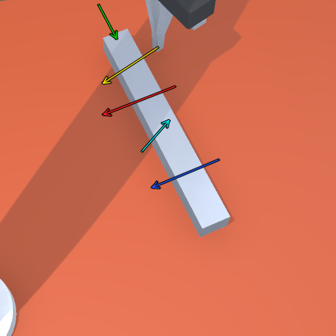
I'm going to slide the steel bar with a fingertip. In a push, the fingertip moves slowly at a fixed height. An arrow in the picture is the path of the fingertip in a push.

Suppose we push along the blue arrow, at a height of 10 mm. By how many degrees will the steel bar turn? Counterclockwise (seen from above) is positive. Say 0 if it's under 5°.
-24
